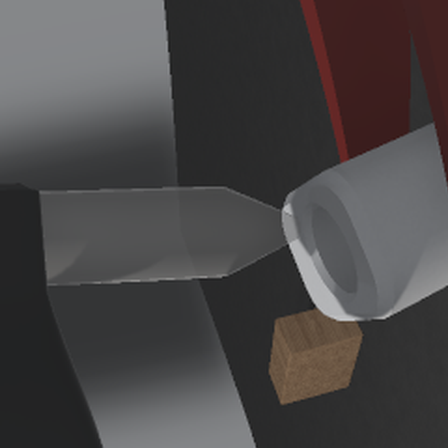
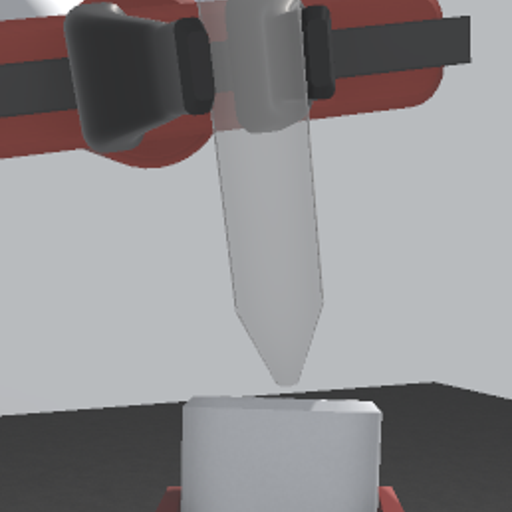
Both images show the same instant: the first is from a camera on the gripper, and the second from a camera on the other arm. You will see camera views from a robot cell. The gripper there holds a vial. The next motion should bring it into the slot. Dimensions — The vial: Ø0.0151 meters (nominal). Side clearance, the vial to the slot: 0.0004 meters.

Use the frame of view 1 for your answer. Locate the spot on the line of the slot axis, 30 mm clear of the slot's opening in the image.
(168, 323)
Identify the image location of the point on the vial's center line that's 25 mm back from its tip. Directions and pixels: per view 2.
(272, 237)
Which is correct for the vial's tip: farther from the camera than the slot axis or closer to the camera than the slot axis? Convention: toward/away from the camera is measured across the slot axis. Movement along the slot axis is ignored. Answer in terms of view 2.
Closer
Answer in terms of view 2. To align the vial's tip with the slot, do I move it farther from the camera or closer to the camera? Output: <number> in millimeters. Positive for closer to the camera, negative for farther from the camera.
-6.4
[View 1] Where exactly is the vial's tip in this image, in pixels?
(296, 227)
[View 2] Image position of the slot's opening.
(272, 398)
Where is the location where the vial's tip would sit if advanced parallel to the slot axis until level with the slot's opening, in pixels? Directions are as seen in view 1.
(309, 222)
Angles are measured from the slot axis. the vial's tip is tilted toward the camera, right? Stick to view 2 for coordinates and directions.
no
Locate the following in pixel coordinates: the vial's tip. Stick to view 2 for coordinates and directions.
(287, 383)
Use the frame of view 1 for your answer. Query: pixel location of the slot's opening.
(329, 253)
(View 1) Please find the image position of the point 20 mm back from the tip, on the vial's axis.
(186, 233)
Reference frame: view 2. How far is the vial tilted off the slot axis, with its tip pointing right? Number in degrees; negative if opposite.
+7
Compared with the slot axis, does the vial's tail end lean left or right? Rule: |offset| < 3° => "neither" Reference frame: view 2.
Left
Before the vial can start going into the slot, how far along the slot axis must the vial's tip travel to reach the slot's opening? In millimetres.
2.7 mm
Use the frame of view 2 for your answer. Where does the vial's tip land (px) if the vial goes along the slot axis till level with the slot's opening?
(286, 398)
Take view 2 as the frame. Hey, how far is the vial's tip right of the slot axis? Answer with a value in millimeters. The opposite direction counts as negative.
+2.7
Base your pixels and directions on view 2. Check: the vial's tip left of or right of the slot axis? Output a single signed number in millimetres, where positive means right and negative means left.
+2.7
